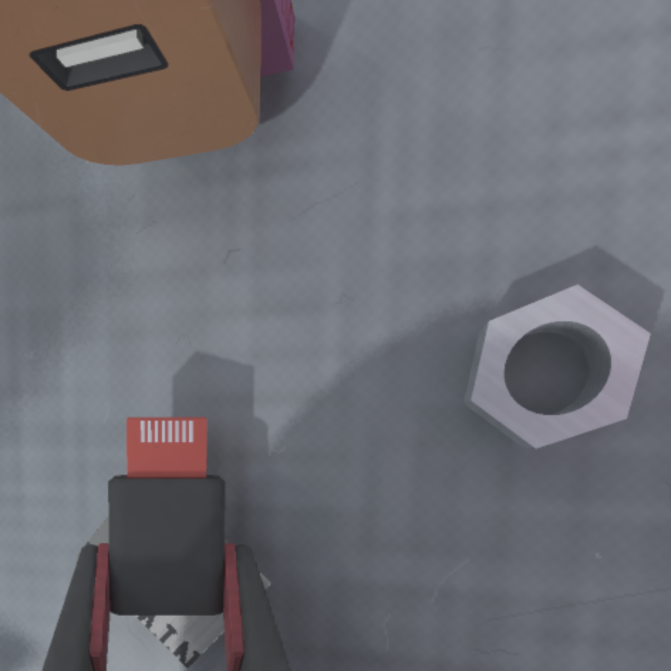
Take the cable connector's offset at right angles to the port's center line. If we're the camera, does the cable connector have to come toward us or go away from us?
toward us

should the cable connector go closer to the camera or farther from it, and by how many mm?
closer to the camera, 22 mm

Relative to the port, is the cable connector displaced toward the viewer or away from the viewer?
Away from the viewer

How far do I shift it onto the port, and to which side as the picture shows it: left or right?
9 mm to the left

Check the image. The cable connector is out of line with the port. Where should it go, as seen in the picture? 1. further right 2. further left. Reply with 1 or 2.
2

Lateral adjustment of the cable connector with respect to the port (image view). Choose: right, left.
Left
